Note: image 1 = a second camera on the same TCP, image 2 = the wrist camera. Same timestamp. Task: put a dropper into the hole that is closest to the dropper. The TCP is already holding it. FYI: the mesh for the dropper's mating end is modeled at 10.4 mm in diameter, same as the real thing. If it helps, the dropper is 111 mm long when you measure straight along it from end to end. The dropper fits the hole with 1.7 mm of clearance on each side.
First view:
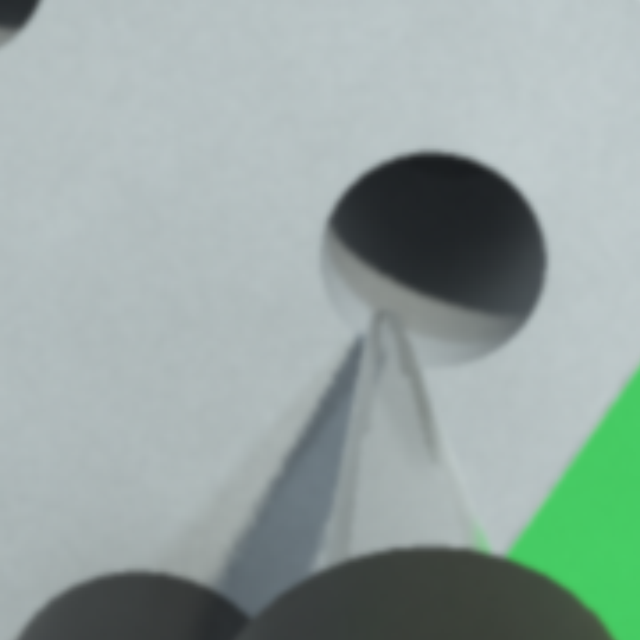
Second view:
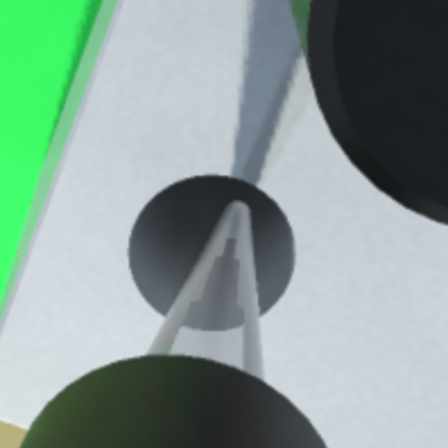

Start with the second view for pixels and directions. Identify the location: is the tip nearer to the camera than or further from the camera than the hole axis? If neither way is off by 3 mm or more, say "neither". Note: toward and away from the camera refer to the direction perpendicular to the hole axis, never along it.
Nearer

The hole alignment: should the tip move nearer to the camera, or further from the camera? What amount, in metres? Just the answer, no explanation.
Further, 0.0040 m
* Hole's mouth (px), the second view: (211, 253)
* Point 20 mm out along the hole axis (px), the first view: (420, 367)
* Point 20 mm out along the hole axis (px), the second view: (214, 350)
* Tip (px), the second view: (237, 213)
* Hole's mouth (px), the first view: (434, 261)
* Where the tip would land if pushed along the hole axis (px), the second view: (236, 207)

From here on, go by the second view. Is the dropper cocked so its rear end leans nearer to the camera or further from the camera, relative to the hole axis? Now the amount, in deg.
Nearer, 1 degree
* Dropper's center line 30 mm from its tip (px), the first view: (404, 533)
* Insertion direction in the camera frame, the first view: [-0.09, -0.31, 0.95]
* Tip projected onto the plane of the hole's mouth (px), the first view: (387, 316)
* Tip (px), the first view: (385, 325)

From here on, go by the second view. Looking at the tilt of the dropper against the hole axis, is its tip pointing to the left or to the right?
Right

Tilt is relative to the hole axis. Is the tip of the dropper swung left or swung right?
It's swung right.
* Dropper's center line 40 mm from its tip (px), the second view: (192, 426)

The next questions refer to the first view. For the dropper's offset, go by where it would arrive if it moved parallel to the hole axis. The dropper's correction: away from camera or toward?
Toward the camera.

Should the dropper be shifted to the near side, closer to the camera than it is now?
Yes

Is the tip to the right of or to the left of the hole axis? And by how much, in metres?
Left, 0.0023 m

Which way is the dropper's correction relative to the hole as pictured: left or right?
Right
